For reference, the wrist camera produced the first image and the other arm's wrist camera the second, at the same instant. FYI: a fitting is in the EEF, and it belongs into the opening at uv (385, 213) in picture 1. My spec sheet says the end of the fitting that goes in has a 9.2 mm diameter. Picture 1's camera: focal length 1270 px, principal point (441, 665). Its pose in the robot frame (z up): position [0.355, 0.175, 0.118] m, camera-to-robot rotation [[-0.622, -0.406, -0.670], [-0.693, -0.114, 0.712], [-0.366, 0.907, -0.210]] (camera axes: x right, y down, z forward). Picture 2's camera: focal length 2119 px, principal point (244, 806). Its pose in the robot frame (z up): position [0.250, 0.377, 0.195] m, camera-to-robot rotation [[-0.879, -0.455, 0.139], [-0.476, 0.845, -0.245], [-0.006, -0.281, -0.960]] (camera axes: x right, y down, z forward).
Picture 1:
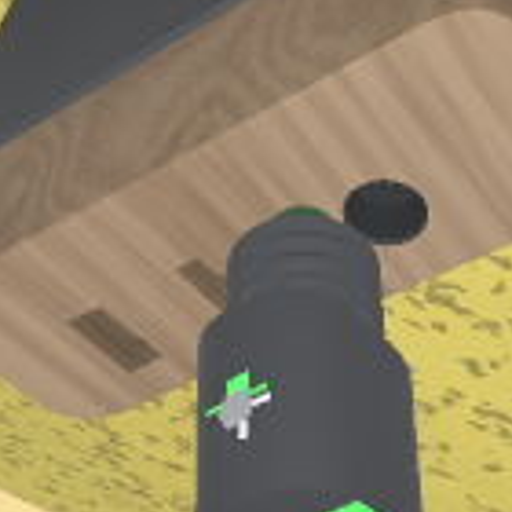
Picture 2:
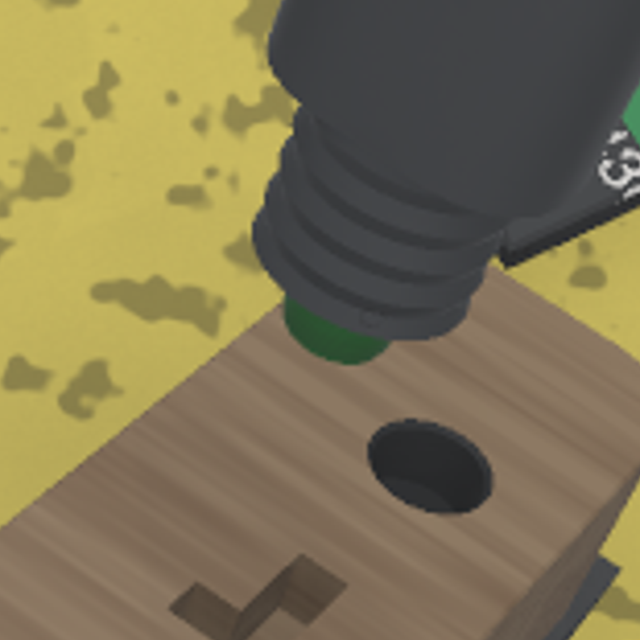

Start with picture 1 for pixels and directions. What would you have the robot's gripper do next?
Swing the fitting's back end 4° to the left, pivoting on its tip. Move the fitting 10.1 mm to the right and 5.8 mm further from the camera. Then slide it straight in.
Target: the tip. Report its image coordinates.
(302, 232)
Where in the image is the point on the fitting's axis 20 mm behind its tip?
(307, 361)
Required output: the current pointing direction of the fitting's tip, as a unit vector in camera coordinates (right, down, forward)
[-0.07, -0.88, 0.46]
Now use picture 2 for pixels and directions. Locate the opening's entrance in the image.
(430, 466)
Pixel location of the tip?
(332, 329)
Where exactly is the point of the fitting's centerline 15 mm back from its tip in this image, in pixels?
(401, 173)
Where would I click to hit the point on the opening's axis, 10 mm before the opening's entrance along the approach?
(470, 378)
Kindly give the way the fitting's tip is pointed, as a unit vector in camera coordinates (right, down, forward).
[-0.31, 0.61, 0.73]
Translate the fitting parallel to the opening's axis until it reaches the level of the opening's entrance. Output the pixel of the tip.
(298, 422)
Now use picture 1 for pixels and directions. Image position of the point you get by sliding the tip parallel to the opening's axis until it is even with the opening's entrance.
(307, 171)
